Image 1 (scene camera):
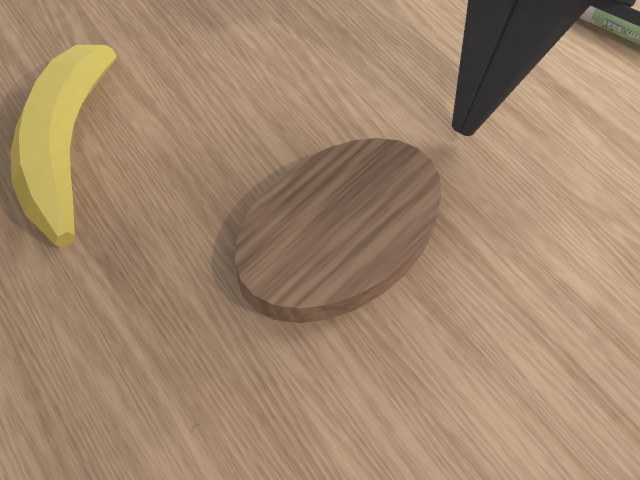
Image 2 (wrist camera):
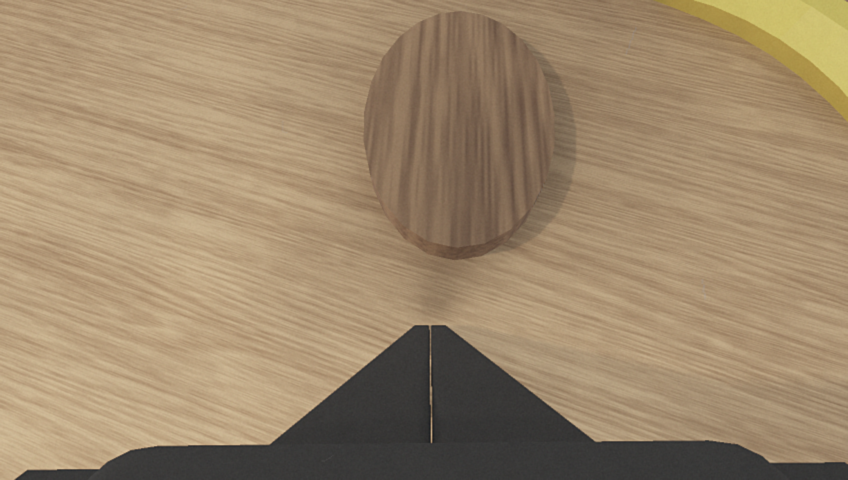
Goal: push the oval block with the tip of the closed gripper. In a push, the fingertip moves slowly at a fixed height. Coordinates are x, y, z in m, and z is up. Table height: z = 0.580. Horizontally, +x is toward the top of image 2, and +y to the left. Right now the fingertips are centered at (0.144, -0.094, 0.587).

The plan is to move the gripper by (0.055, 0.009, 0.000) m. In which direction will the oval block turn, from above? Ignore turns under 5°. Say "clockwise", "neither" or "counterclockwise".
clockwise
